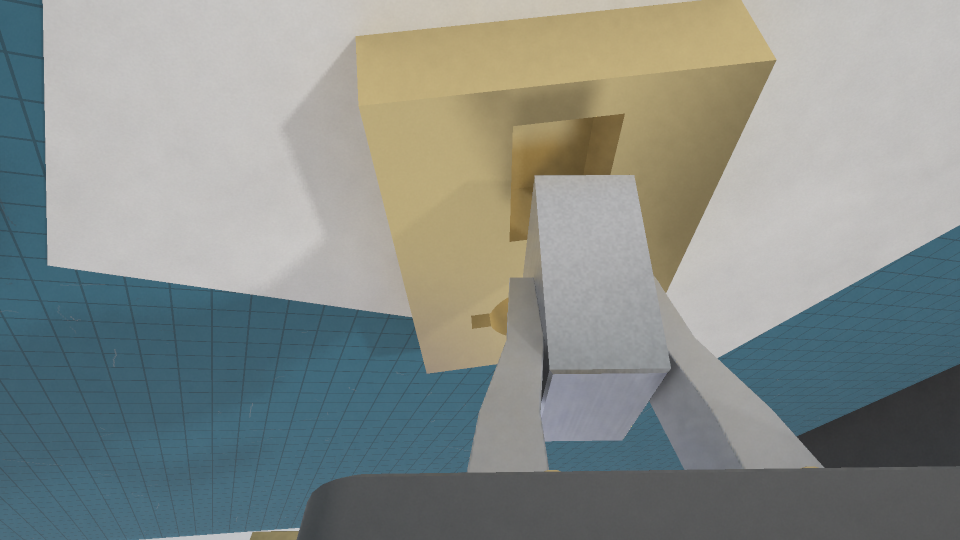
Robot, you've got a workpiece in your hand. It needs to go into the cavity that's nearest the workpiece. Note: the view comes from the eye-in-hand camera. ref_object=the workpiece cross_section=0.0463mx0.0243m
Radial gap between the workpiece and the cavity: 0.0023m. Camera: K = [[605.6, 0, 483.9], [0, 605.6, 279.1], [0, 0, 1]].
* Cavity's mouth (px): [560, 185]
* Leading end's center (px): [571, 229]
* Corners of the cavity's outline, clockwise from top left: [512, 126], [625, 113], [597, 231], [509, 242]
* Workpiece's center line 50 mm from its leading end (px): [591, 402]
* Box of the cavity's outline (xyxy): [509, 113, 625, 242]
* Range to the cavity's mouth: 17.9 cm
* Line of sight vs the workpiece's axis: 54°
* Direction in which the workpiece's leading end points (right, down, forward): [-0.01, -0.85, 0.53]
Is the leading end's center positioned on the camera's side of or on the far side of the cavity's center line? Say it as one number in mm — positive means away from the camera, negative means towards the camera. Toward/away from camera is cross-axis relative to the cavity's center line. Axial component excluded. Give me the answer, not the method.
0.3
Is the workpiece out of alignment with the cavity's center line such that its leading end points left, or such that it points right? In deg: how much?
Right, 7°
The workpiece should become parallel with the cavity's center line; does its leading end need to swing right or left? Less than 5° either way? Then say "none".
Left
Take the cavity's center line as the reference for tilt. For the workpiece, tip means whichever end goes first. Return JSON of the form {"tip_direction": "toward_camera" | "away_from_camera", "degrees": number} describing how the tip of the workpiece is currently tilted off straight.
{"tip_direction": "away_from_camera", "degrees": 2}
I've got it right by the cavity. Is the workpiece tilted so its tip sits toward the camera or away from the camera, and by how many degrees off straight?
Tip away from the camera, 2°
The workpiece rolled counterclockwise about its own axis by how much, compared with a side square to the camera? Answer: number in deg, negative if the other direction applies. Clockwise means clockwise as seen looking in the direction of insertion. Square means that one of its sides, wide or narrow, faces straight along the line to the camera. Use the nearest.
-11
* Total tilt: 7°
